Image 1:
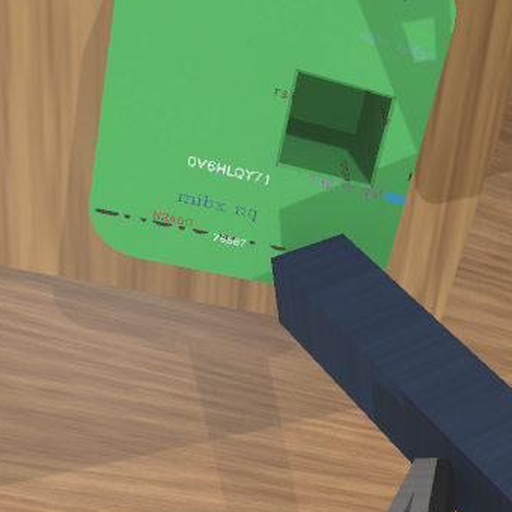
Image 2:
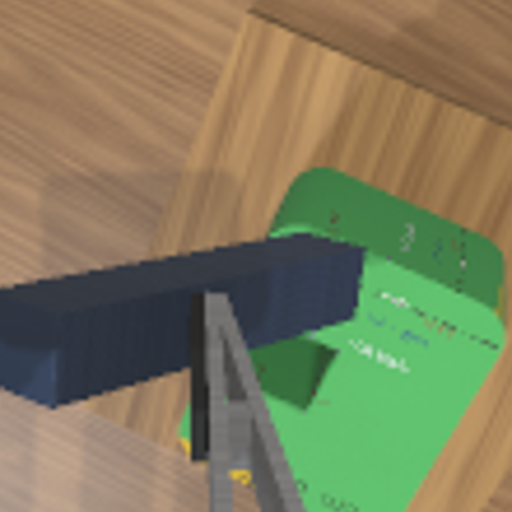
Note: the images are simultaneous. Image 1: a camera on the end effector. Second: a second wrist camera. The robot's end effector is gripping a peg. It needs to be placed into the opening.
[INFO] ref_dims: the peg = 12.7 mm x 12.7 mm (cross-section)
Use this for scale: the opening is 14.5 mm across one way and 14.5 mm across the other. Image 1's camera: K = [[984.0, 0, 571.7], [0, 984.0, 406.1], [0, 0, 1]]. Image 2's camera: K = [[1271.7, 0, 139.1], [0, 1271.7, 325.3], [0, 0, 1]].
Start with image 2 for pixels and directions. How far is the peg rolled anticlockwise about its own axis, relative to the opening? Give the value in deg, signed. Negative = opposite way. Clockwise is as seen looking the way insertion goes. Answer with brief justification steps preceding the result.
Across its tip, its midline runs from (324,309) to (335,239)
Matched to the opening, that would run from (314,304) to (345,244)
So it's rolled about 20° anticlockwise
=> +20
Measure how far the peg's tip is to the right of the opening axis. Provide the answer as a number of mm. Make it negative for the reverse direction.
+2.5
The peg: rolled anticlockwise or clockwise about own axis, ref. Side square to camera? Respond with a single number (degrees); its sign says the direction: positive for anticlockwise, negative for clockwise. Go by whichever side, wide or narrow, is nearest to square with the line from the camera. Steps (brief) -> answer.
Across its tip, its midline runs from (324,309) to (335,239)
Square to the camera, that would run from (338,310) to (321,239)
So it's rolled about 25° clockwise
=> -25
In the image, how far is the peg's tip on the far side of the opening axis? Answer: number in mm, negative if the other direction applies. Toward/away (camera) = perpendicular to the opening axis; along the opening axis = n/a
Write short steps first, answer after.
Image 2: tip at (329,274), opening at (285,366)
Image 1: tip at (309,277), opening at (335,131)
Let g be the gap along the axis, d the offset away from image 2's camera, and s the offset to the right in image 2
s ≈ 2.5 mm
In image 2 it looks -17.6 mm out along the axis: 0.49 g + 0.87 d - 0.01 s = -17.6
In image 1 it looks 21.5 mm out along the axis: 0.3 g - 0.91 d - 0.29 s = 21.5
Solving: g = 4.7 mm, d = -22.9 mm
=> -22.9
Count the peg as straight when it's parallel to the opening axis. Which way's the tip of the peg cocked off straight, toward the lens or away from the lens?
Away
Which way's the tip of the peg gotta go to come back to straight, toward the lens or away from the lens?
Toward
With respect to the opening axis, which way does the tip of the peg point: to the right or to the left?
right
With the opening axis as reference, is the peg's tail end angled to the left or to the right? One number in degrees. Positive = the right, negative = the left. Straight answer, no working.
-27
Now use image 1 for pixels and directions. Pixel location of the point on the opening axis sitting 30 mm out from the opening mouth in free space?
(352,201)
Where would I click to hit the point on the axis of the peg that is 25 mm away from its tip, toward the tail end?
(395,361)
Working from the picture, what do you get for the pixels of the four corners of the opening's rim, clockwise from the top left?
(298,72), (392,99), (370,186), (278,163)
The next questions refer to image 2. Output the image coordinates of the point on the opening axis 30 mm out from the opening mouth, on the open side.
(257,449)
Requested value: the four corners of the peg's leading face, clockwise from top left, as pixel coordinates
(304,231), (367,247), (355,318), (294,300)
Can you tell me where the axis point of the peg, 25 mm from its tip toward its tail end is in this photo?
(248,294)
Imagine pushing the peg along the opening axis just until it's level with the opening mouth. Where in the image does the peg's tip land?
(333,263)
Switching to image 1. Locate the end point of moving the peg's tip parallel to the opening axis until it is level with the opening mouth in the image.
(308,264)
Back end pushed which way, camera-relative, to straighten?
Toward the camera.
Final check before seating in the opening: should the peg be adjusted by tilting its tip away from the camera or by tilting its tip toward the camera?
It should be adjusted by tilting its tip 13° away from the camera.
